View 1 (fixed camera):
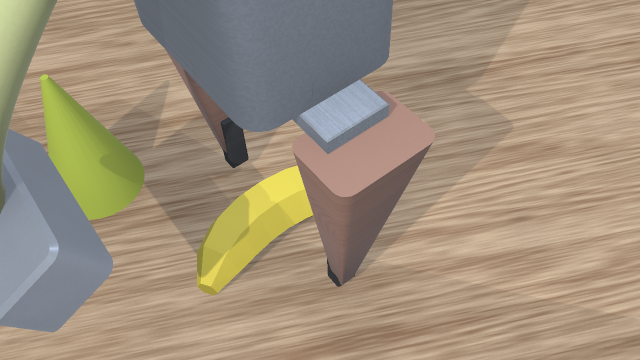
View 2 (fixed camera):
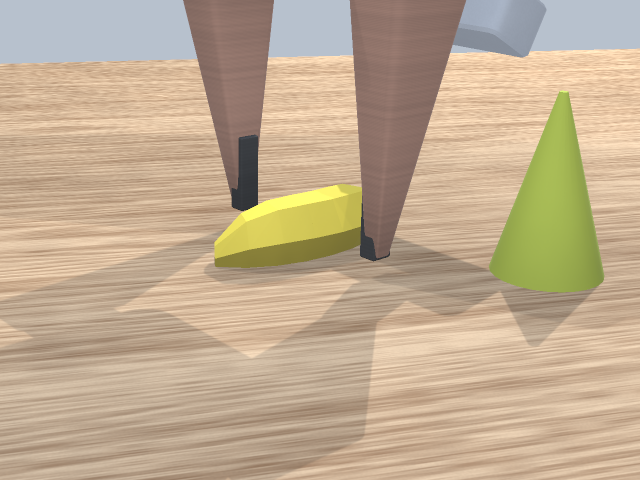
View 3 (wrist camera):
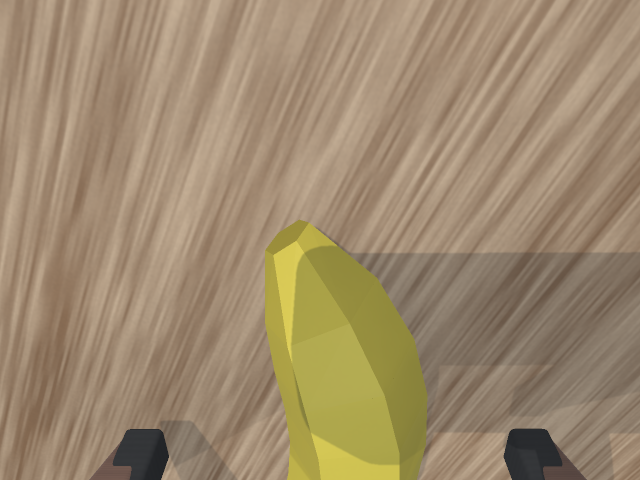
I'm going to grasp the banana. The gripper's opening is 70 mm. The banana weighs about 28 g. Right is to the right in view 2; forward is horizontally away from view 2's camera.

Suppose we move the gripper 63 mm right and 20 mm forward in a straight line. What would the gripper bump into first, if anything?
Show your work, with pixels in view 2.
Path of the gripper's tip: [305, 230] to [457, 217]
Height above the table: 8 mm to 8 mm
After 45 mm, a finger hits the cone at [499, 244].
Answer: The cone
